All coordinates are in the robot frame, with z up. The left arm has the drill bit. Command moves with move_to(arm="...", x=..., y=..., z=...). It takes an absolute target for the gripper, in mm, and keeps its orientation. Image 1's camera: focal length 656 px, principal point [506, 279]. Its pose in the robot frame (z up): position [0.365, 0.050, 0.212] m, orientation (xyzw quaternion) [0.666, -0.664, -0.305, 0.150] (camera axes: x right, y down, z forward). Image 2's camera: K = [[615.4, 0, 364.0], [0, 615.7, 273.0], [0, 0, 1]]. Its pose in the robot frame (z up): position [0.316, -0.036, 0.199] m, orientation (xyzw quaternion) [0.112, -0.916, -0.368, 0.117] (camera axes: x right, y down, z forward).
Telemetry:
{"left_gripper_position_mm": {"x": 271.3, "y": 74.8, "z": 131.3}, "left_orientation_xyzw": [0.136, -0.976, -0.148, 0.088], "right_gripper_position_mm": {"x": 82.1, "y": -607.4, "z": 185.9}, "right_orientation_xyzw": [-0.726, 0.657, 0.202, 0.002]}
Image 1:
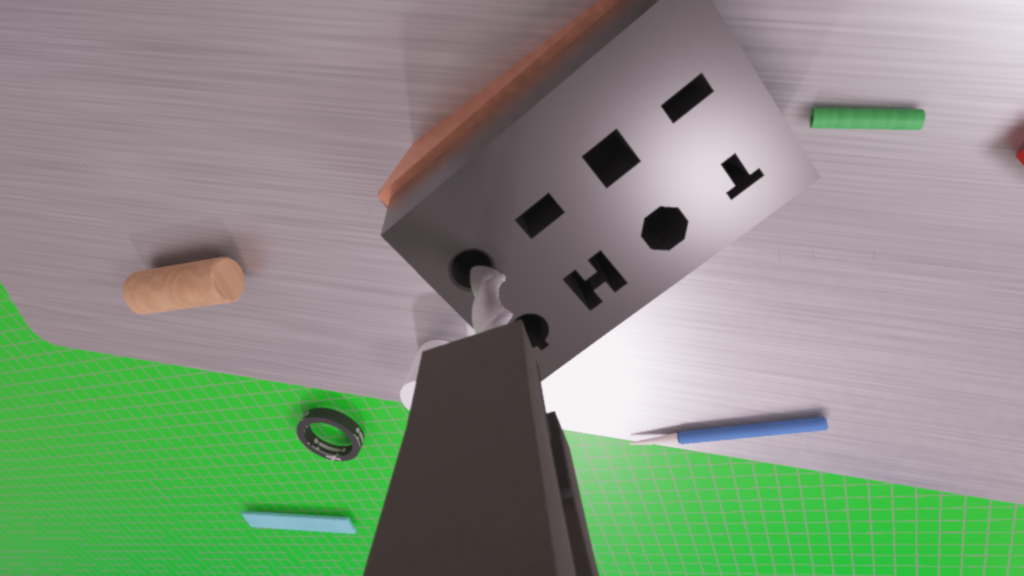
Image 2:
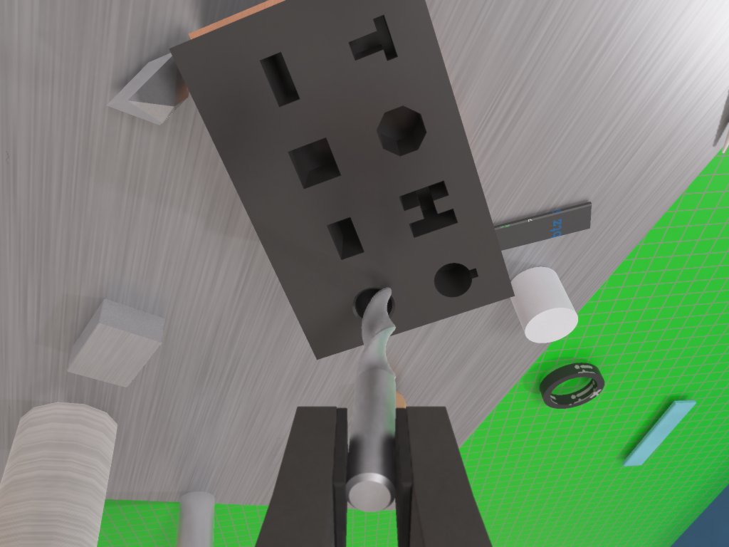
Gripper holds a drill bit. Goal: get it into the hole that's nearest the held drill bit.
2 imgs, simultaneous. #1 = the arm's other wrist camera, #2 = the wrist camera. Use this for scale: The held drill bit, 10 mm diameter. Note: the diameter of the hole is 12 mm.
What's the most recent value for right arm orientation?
[-0.726, 0.657, 0.202, 0.002]
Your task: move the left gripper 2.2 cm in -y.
move_to(arm="left", x=271.3, y=52.8, z=131.3)
